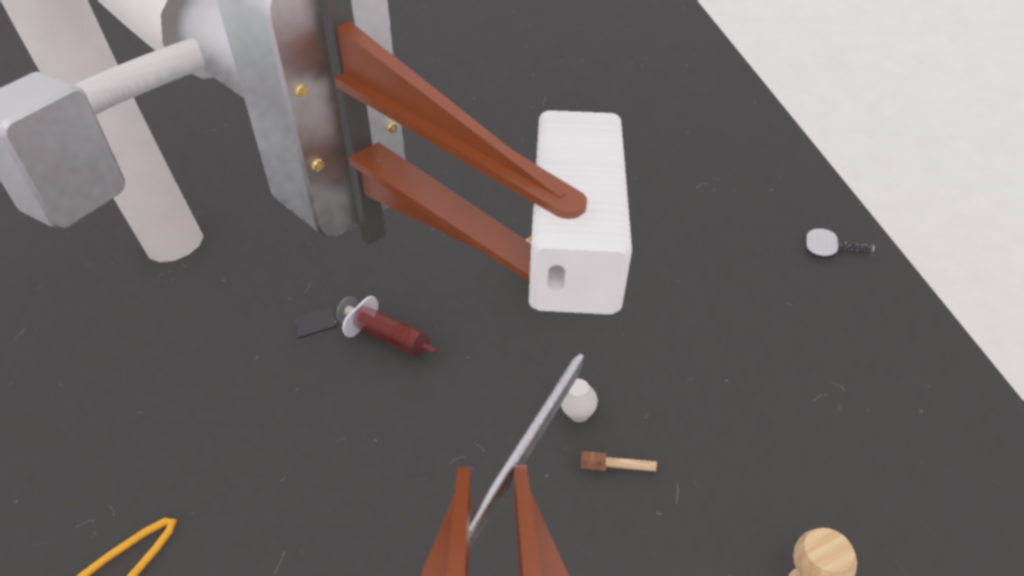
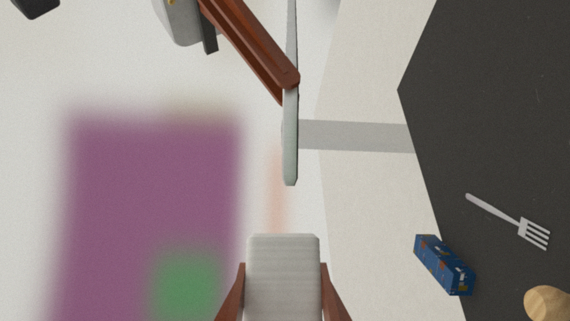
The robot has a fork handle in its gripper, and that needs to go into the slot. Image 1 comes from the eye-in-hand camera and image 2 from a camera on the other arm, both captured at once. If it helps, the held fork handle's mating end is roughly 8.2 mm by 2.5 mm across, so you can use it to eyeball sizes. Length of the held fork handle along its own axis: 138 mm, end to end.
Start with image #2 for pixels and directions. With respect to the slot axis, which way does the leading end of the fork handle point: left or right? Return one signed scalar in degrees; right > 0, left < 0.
-1

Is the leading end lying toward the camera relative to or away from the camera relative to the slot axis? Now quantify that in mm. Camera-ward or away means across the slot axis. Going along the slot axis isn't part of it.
Away, 7.9 mm

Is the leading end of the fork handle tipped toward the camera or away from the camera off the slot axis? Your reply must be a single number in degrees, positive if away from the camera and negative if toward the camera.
26

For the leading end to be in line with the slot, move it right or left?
Left

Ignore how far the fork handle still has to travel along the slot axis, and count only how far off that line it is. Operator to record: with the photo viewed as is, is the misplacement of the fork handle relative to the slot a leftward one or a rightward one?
Rightward

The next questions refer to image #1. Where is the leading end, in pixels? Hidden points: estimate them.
[580, 359]

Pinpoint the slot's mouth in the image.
[556, 277]

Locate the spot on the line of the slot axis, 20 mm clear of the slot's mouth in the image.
[555, 325]

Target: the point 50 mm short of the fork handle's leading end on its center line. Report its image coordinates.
[493, 497]

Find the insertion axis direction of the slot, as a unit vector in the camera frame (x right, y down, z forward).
[0.06, -0.71, 0.70]

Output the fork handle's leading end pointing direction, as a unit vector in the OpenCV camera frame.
[0.49, -0.62, 0.61]

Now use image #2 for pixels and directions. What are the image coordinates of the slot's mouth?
[279, 236]

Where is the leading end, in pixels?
[289, 186]

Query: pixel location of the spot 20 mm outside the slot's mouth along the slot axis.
[280, 195]

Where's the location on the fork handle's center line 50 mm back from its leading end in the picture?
[290, 86]

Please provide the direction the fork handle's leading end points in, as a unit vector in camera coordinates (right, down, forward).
[-0.01, 1.00, 0.00]

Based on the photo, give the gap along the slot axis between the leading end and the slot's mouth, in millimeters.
28.3 mm

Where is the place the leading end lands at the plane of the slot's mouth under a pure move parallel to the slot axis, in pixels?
[290, 241]

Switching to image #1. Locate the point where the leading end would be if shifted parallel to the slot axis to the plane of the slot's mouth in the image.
[580, 290]
